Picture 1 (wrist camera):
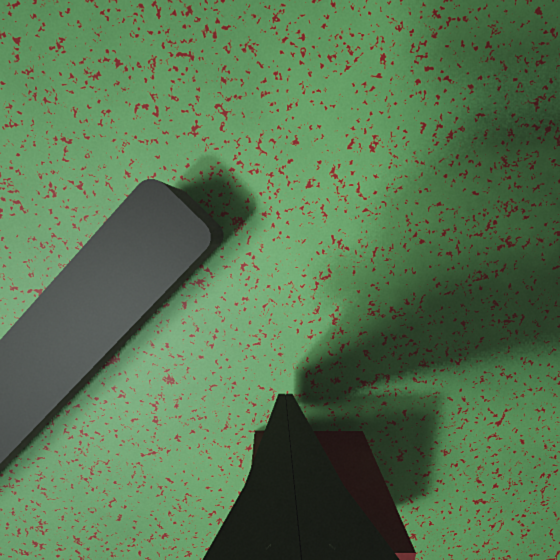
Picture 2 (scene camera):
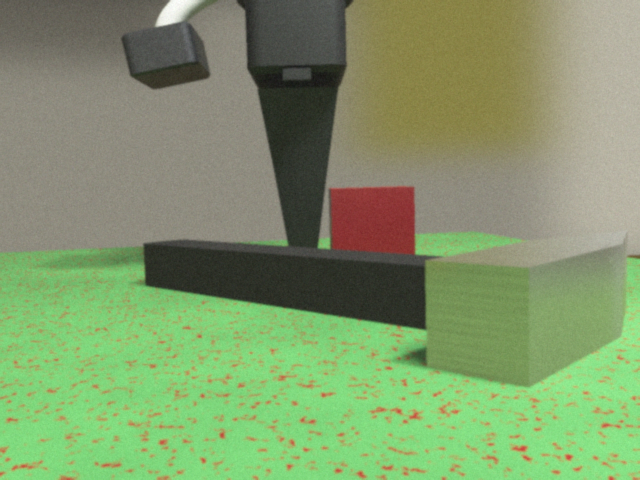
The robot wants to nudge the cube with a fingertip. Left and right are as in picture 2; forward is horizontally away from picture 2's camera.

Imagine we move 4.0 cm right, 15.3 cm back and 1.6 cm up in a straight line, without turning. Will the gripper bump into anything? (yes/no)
yes
